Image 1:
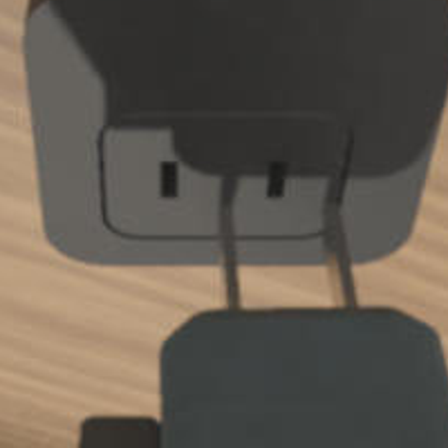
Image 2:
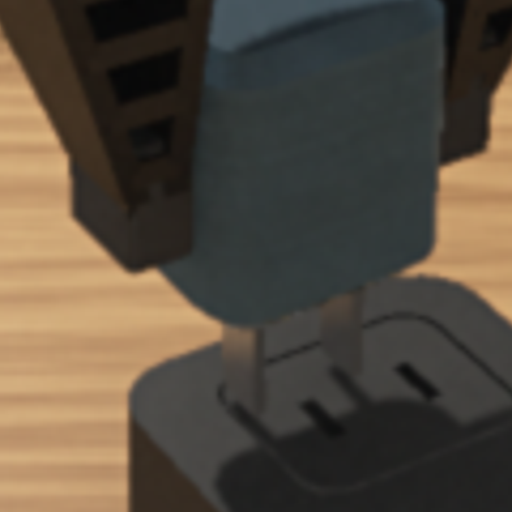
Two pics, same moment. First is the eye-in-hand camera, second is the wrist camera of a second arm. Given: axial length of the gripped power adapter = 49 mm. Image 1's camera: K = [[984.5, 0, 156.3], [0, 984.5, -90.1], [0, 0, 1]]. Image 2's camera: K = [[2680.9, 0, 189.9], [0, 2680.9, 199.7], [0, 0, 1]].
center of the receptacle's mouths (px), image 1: (222, 179)
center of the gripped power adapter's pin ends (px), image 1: (277, 217)
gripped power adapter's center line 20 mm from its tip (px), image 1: (298, 383)
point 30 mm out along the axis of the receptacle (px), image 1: (240, 441)
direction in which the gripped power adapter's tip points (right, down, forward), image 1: [-0.02, -0.62, 0.78]
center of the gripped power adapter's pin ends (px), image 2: (293, 383)
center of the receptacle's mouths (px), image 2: (370, 399)
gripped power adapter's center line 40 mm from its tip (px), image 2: (292, 72)
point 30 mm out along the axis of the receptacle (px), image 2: (383, 174)
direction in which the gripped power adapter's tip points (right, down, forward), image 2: [0.02, 0.83, 0.56]
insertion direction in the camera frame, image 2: [-0.01, 0.82, 0.57]
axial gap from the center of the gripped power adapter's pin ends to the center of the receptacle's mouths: 1.4 mm
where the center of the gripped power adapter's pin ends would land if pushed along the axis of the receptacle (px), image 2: (292, 392)
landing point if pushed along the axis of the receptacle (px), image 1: (276, 208)
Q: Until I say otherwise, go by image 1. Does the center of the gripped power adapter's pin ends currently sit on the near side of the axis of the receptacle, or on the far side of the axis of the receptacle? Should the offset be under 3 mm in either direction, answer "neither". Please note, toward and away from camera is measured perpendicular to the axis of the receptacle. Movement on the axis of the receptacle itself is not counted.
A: far side
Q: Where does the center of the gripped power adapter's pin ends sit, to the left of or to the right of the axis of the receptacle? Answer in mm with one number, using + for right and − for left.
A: 6.0
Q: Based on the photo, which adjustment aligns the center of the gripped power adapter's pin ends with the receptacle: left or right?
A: left
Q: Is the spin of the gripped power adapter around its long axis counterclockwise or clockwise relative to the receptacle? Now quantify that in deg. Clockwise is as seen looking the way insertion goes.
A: 0 deg
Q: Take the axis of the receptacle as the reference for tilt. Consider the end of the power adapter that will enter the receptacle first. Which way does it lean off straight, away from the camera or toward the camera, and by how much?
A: Toward the camera, 2°
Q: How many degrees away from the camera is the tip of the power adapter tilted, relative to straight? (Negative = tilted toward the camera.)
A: -2°
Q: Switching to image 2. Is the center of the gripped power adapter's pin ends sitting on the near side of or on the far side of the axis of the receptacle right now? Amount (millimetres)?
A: far side, 0.5 mm
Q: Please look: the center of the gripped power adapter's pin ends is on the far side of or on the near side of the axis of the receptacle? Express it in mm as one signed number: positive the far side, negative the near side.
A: 0.5
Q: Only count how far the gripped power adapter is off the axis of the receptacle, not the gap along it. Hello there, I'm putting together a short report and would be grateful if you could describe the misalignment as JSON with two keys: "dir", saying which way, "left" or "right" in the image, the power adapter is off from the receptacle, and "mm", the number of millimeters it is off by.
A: {"dir": "left", "mm": 8.6}
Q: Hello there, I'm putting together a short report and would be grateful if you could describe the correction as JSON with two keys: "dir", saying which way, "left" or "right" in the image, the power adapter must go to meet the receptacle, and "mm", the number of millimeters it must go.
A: {"dir": "right", "mm": 8.6}
